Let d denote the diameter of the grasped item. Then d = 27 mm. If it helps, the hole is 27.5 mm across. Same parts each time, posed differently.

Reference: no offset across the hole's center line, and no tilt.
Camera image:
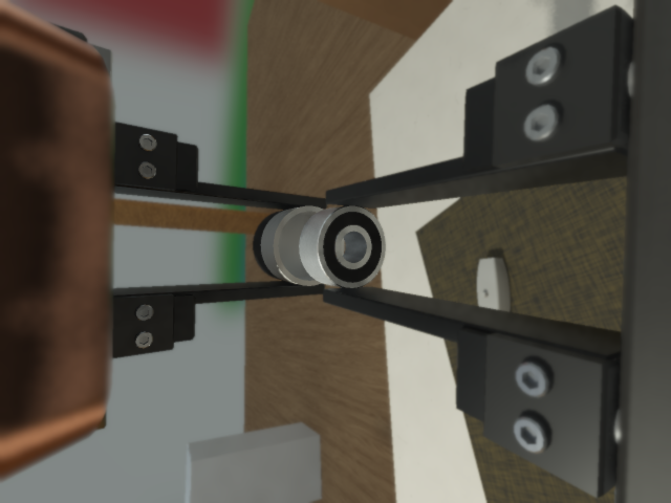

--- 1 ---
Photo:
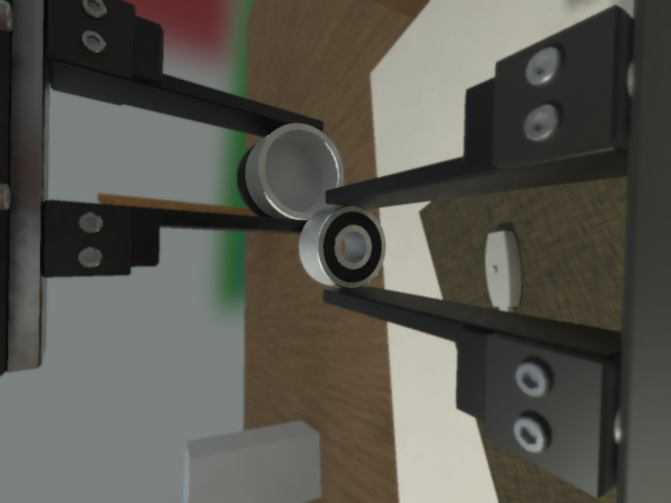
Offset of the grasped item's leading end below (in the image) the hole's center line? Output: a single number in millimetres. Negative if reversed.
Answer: 27
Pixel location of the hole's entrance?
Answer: [304, 171]
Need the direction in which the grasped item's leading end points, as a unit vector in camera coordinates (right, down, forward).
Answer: [-0.53, -0.02, 0.85]

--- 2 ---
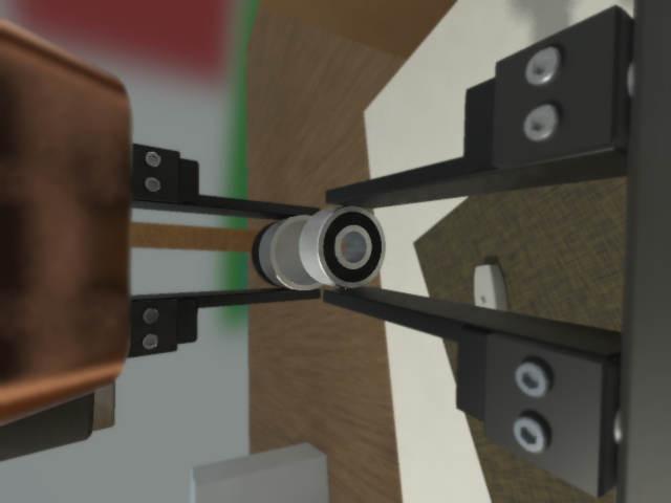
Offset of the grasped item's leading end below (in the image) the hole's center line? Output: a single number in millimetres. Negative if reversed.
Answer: -2
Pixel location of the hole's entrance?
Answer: [306, 252]
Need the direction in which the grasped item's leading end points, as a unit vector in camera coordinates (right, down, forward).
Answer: [-0.53, -0.03, 0.85]

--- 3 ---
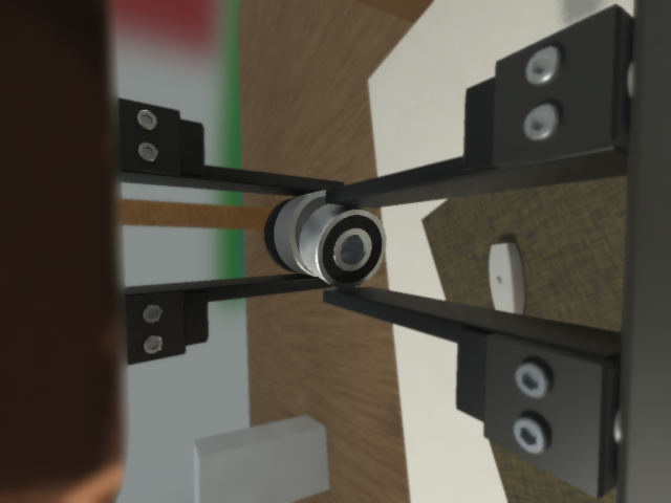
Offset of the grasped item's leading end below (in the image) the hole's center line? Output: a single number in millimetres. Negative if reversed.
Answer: 2
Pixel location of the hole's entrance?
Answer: [329, 234]
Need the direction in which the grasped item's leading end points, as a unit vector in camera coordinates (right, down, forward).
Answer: [-0.50, -0.26, 0.83]

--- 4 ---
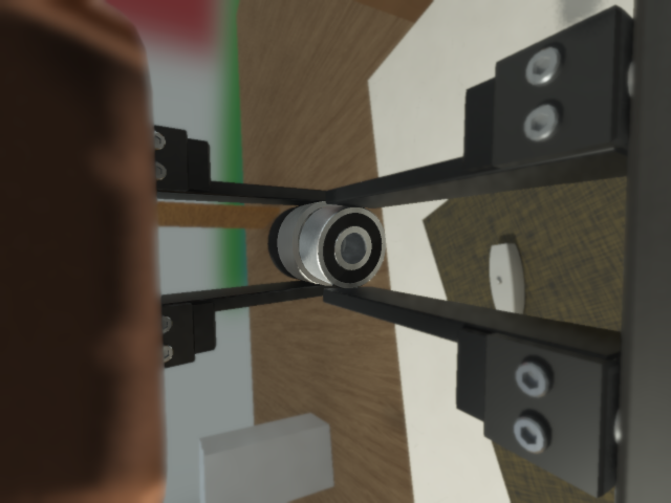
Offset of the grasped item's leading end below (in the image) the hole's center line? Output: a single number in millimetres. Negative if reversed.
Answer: 0
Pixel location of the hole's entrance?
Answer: [330, 243]
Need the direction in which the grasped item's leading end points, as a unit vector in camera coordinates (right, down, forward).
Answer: [-0.52, -0.15, 0.84]

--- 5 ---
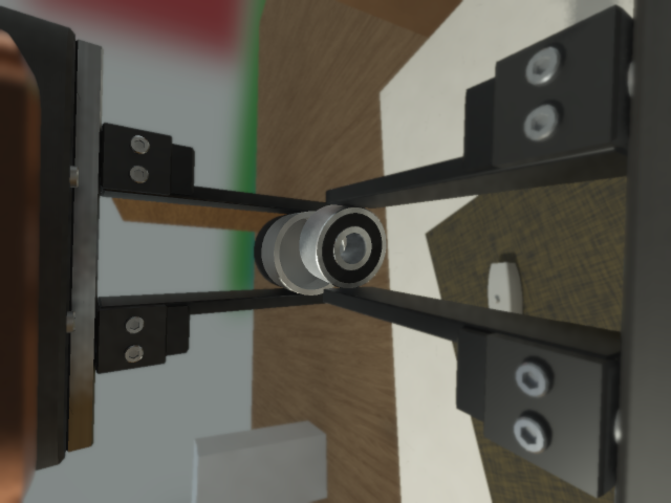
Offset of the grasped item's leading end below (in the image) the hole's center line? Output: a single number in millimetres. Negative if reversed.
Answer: -4
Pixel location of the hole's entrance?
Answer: [313, 253]
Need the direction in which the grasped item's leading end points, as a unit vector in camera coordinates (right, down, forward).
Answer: [-0.49, -0.16, 0.86]

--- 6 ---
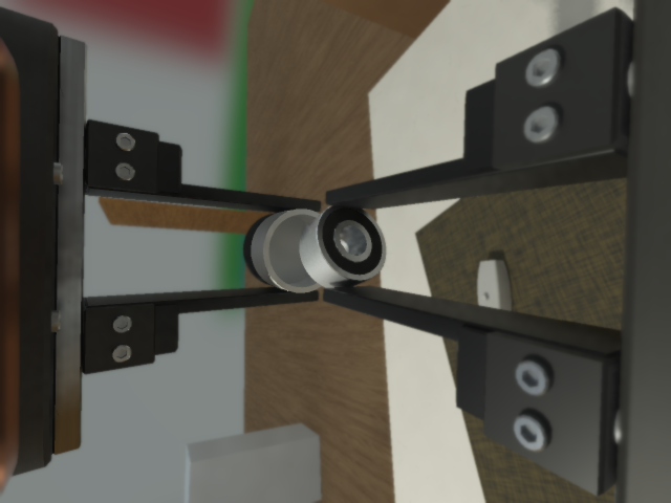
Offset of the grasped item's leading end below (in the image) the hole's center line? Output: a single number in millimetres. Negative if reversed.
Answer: 0
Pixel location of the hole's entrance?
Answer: [303, 250]
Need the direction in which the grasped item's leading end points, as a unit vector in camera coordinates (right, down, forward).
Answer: [-0.50, 0.32, 0.80]
